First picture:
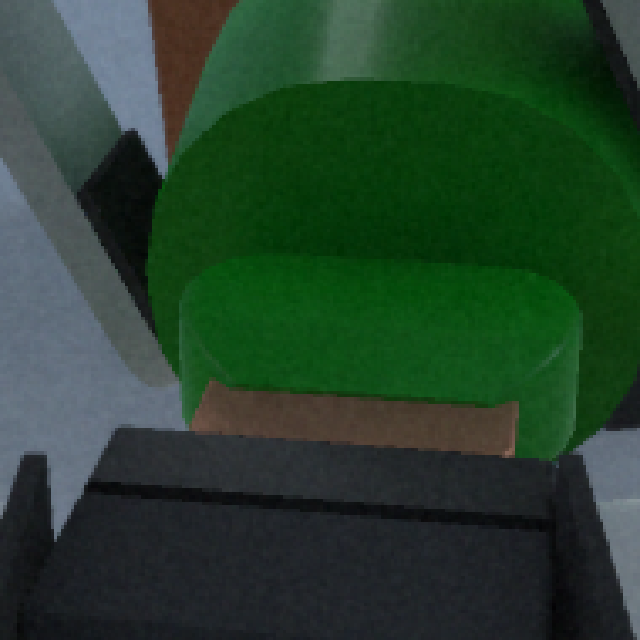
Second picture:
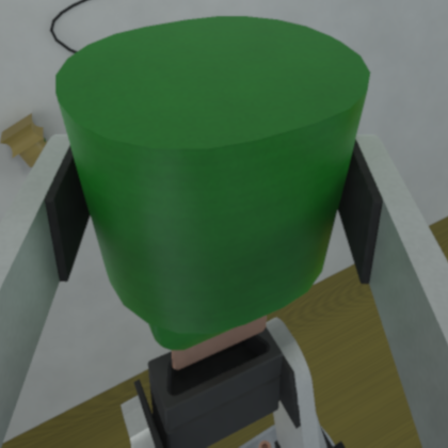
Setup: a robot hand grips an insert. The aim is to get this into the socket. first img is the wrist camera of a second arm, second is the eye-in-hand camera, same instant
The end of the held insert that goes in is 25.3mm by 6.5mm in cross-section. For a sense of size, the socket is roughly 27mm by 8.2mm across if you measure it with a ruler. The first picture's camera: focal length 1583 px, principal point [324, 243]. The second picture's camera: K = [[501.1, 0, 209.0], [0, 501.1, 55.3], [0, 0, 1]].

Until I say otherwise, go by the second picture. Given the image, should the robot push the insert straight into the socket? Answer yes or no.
Yes. It's lined up and straight, so guide it straight in.
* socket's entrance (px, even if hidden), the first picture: [331, 518]
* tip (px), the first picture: [347, 477]
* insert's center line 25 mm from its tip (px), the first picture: [384, 331]
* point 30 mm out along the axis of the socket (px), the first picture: [379, 333]
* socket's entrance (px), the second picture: [215, 357]
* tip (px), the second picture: [216, 339]
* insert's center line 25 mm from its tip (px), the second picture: [215, 265]
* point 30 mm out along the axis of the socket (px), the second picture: [214, 270]
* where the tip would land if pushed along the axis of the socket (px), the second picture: [216, 355]
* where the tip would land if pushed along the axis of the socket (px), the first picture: [336, 522]
